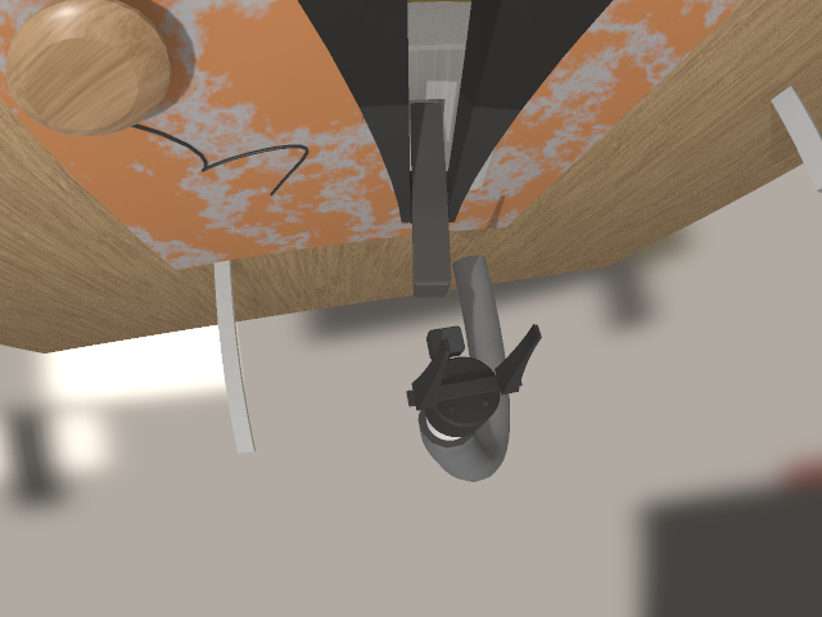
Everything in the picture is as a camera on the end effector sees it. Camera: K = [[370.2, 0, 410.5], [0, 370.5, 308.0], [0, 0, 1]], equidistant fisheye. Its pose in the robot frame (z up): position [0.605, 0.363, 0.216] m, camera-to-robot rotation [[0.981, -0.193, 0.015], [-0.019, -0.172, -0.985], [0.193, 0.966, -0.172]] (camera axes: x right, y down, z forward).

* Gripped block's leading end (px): x=425, y=118
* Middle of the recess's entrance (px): x=426, y=117
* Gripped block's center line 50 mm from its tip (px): x=429, y=242
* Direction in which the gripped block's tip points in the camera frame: [-0.01, -0.98, 0.17]
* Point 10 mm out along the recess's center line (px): x=428, y=138

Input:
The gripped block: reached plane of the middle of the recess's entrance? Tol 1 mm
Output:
Yes
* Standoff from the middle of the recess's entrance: 0.000 m
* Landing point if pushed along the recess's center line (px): x=425, y=117

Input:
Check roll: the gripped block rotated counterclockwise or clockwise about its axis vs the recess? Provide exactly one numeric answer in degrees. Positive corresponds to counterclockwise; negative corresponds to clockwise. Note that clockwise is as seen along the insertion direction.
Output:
-0.9

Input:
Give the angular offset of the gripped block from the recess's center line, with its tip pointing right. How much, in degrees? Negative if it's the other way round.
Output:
2.7

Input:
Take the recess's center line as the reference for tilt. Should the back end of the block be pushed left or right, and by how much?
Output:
Right, 2.7°

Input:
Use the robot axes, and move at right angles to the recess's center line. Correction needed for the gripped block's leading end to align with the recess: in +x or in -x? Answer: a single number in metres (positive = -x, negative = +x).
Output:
0.000

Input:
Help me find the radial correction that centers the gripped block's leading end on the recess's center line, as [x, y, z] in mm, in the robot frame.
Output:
[0.4, -0.3, 0.1]

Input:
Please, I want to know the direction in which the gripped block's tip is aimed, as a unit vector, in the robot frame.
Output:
[0.18, 0.00, -0.98]

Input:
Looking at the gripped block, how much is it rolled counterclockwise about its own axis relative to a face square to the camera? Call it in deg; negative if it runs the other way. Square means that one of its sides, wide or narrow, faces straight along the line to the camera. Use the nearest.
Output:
-3.1
